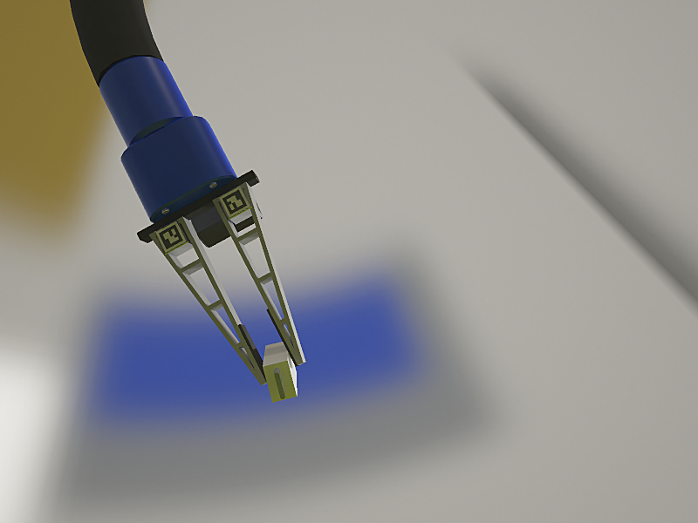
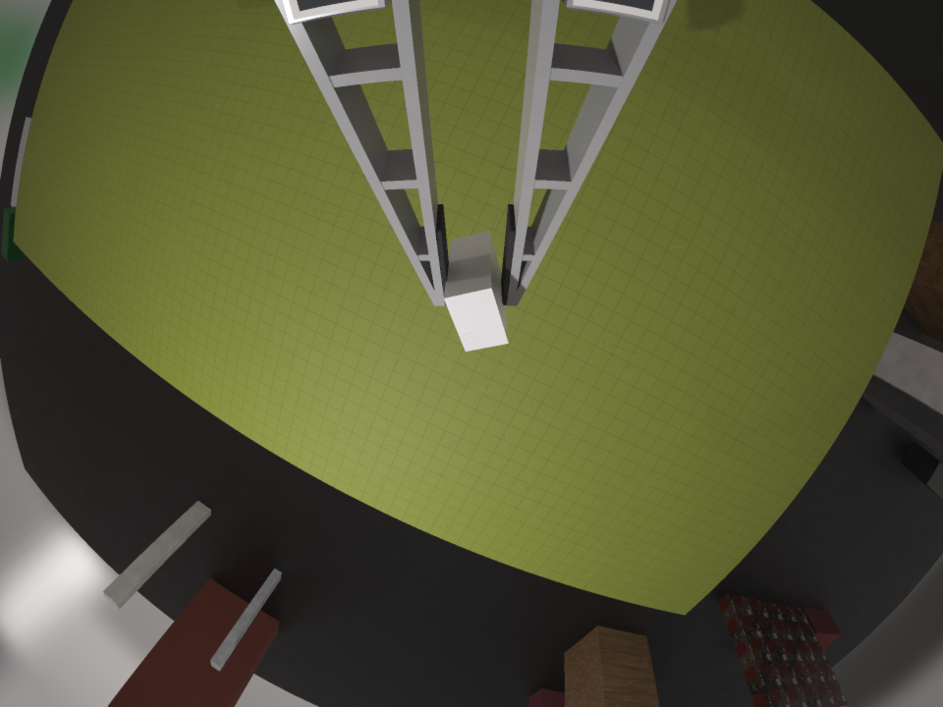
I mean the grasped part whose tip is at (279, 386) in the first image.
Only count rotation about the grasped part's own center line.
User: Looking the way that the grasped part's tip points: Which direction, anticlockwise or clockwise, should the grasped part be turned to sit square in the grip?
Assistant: Clockwise

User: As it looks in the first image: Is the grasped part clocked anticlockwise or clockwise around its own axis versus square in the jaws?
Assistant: Clockwise

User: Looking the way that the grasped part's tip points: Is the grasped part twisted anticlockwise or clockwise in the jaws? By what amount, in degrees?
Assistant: Anticlockwise, 15.4 degrees

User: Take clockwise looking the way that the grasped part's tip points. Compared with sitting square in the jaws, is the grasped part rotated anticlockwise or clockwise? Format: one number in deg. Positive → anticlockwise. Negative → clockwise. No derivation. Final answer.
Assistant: 15.4
